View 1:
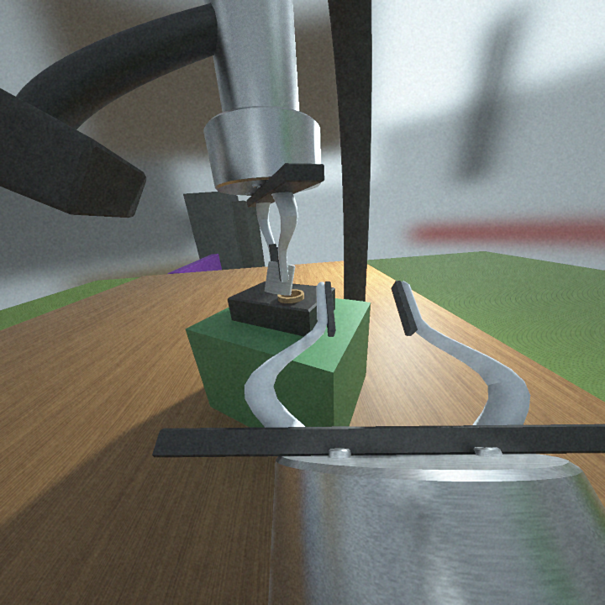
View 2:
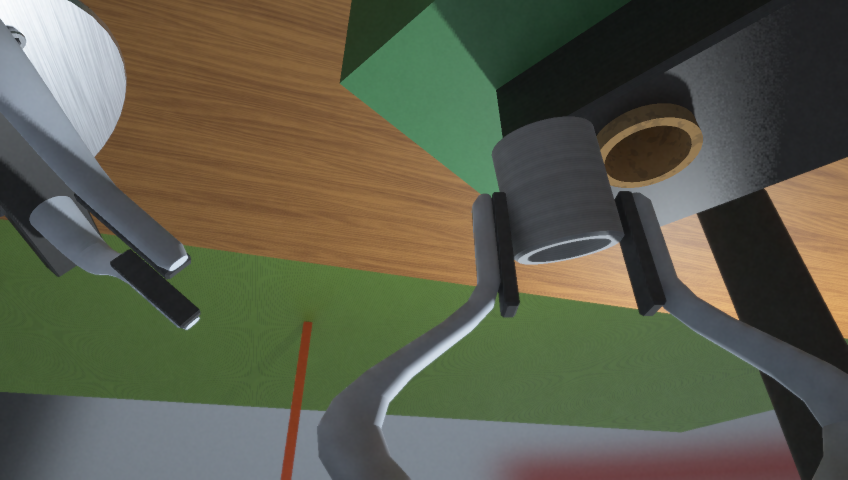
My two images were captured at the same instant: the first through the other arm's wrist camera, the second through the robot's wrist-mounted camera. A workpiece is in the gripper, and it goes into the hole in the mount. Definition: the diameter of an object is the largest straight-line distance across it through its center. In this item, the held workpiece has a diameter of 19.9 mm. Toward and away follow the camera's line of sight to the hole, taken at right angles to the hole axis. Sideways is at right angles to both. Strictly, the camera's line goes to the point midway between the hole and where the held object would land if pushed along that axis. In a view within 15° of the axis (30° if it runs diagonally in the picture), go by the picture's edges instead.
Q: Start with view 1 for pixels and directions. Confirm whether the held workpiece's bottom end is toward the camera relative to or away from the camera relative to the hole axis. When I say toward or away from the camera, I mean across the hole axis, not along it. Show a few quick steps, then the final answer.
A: View 1: leading end at (277,292), hole at (290,293)
View 2: leading end at (541,143), hole at (646,156)
Let g be the gap along the axis, d the offset away from view 1's camera, and s the offset to the right in view 1
s ≈ -10.7 mm
In view 1 it looks 1.5 mm out along the axis: 0.94 g + 0.33 d + 0.01 s = 1.5
In view 2 it looks -16.6 mm across the axis (right is positive): 0.68 d - 0.74 s = -16.6
Solving: g = 14.4 mm, d = -36.1 mm
So: Toward
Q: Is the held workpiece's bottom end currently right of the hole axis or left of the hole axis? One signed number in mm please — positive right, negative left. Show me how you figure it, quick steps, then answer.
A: Leading end at (277,292), hole at (290,293)
Gap along the axis ≈ 14.5 mm
Pushed straight in, it lands at (279,310)
Its miss has a component of 12.5 px left
Scale that way ≈ 1.16 px/mm
Offset = 12.5 / 1.16 = 10.8 mm
So: -10.8
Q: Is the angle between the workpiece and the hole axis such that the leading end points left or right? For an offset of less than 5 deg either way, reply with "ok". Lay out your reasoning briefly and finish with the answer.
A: Leading end at (277,292)
10 mm back along its center line: (279,279)
If it were straight, that would be at (276,279)
The difference has a component of 3.4 px right
At about 1.36 px/mm, that's 3.4 / 1.36 = 2.5 mm
Its tail end leans asin(2.5 / 10) = 14° that way, so its leading end points left
So: Left
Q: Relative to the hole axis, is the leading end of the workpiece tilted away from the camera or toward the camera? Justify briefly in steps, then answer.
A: If it were straight, the workpiece would be seen about 71° from end-on
It's seen about 84° from end-on
Its tail end leans 84 - 71 = 13° away from the camera, so its leading end points toward the camera
So: Toward
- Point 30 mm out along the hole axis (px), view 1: (287,262)
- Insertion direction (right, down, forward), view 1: [0.07, 0.92, 0.38]
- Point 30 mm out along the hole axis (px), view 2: (684,259)
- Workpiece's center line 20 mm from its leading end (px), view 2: (565,240)
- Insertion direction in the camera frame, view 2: [-0.01, -0.84, 0.54]
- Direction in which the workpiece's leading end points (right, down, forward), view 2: [-0.16, -0.95, 0.26]
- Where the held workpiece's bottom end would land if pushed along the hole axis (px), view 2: (531,94)
